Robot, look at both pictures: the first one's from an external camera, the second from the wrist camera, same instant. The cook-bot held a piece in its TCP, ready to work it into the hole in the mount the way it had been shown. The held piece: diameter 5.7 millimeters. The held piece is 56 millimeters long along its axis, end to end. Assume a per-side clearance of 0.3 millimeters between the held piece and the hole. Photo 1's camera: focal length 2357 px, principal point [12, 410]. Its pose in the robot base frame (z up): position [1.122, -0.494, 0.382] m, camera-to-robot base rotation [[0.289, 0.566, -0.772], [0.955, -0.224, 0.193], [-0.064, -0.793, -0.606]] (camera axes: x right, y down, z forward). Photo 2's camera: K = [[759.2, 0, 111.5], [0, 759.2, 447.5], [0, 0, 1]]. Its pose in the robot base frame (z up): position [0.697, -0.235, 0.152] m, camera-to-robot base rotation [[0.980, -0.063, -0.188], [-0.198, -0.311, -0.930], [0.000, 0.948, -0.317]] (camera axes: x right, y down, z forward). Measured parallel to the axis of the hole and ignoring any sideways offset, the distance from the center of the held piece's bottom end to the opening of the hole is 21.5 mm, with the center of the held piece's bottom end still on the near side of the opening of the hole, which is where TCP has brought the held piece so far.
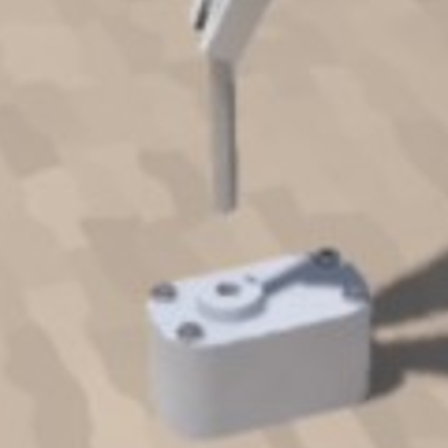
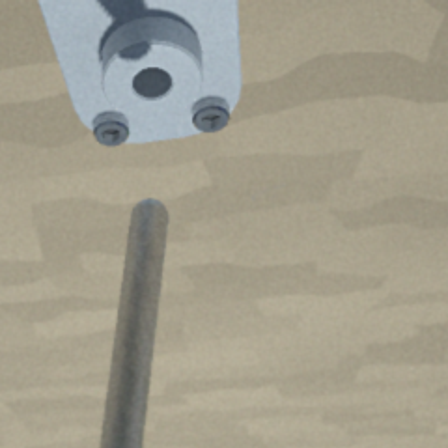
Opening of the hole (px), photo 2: [152, 84]
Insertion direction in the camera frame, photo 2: [0.00, -0.95, 0.32]
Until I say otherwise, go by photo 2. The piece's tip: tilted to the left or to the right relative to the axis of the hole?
Right
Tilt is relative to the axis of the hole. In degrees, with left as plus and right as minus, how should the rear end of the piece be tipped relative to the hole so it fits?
-7°
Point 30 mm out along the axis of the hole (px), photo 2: [155, 250]
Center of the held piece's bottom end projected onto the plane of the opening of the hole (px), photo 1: [226, 287]
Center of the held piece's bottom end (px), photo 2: [151, 202]
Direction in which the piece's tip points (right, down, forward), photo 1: [0.07, 0.86, 0.50]
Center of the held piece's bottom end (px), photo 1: [225, 212]
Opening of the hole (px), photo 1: [228, 288]
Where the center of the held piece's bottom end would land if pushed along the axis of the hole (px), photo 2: [149, 86]
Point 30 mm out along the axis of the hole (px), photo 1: [227, 182]
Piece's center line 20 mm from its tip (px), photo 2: [136, 322]
